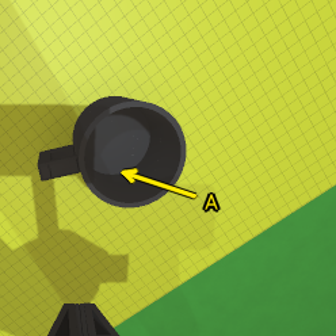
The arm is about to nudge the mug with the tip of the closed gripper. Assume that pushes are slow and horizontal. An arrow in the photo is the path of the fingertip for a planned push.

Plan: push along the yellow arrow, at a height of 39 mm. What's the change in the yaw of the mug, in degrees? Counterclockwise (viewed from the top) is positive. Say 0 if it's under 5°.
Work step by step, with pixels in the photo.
The push goes from [194, 196] to [123, 172].
In the photo, it goes mostly left.
The center of mass is at [111, 146].
The push's line passes below the center of mass.
Pushing left, below the center of mass, turns it clockwise.
Answer: -26
